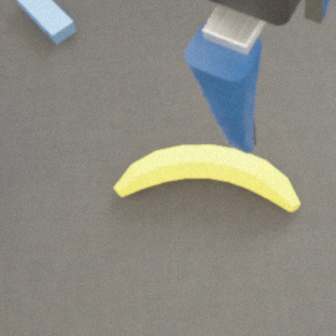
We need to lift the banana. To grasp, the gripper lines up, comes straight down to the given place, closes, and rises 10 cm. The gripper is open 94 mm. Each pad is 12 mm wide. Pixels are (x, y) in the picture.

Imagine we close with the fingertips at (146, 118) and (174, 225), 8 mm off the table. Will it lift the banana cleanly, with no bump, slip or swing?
Yes
